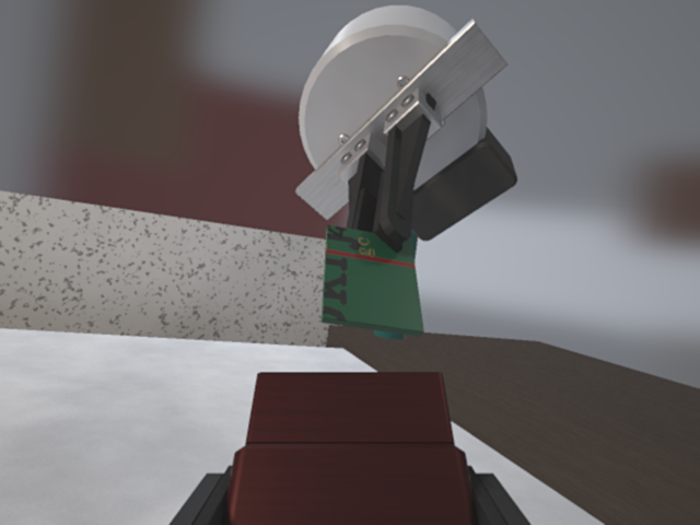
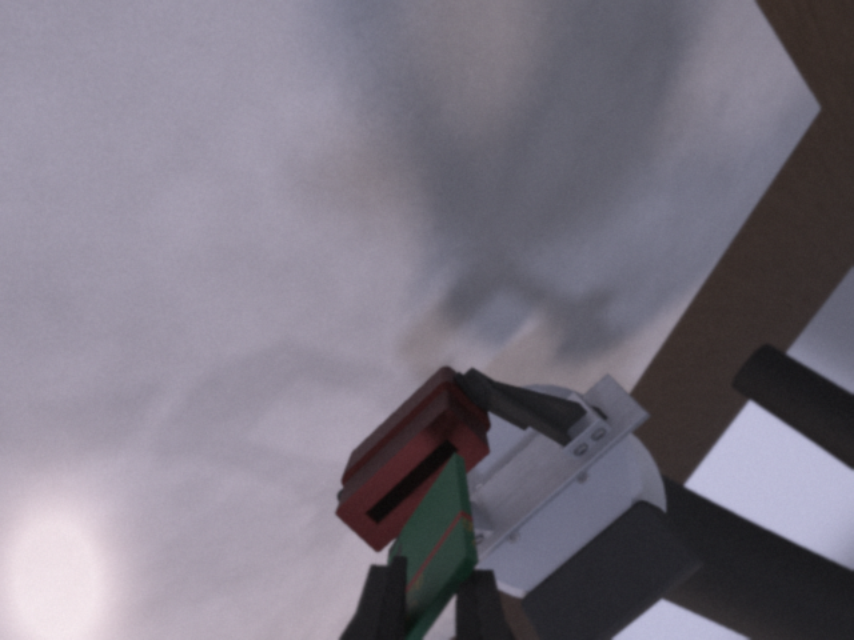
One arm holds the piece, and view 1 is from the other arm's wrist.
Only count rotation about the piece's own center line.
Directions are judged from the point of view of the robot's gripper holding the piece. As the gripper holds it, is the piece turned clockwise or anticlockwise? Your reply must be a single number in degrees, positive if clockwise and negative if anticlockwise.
31
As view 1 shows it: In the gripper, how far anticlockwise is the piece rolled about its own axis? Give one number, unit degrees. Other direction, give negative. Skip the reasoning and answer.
31
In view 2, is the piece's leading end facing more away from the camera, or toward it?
away
